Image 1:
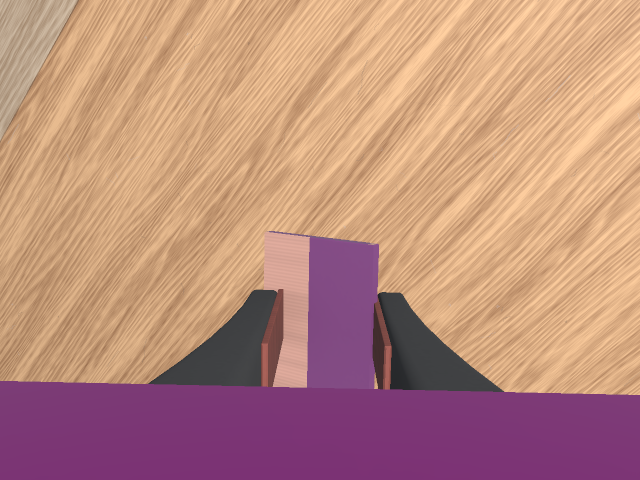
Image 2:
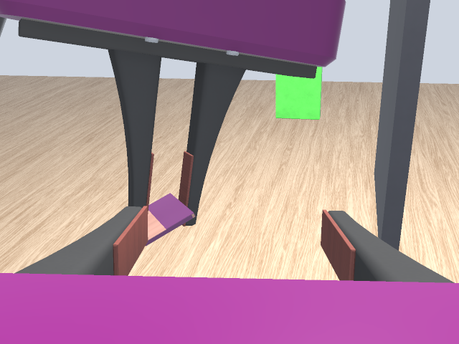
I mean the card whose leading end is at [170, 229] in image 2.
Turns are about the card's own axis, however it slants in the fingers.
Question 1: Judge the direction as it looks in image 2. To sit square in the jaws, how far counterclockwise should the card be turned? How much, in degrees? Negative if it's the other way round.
-32

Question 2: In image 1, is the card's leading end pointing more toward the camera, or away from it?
Away

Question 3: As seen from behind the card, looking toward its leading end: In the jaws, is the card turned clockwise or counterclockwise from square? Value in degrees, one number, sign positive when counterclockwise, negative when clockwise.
-32
